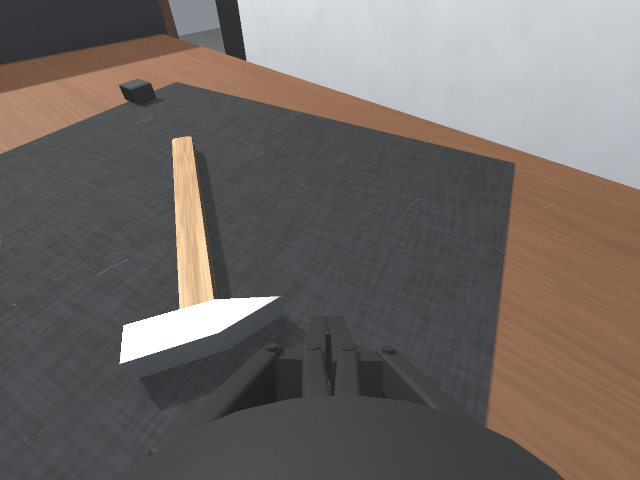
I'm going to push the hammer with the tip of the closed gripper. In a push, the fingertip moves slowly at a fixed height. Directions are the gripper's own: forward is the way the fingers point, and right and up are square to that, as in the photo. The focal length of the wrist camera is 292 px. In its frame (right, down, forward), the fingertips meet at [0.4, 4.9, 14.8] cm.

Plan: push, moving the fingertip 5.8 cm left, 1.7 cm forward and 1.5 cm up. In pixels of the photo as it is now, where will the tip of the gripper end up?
[222, 296]

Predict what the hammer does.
It slides, and turns counterclockwise by about 20° (seen from above).

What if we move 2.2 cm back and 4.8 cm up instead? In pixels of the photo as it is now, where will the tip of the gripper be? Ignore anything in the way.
[330, 246]

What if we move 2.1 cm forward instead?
[326, 320]

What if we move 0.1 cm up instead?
[327, 333]
